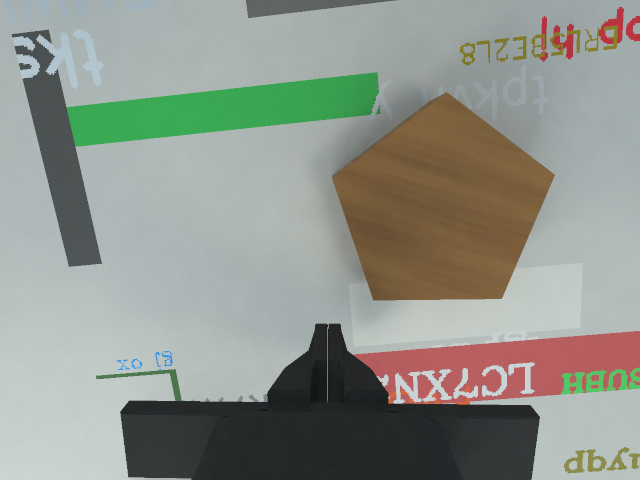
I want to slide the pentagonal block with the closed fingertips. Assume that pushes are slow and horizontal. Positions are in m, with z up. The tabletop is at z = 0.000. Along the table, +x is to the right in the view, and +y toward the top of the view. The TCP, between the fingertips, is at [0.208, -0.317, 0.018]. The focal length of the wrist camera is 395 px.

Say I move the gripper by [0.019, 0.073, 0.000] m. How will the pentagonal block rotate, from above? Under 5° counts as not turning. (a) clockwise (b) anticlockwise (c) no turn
a

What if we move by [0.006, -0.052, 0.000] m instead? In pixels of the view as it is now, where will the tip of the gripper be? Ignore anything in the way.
[341, 462]

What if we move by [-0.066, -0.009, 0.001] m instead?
[166, 373]

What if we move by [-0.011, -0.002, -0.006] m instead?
[302, 348]

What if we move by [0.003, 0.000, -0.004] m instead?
[334, 348]
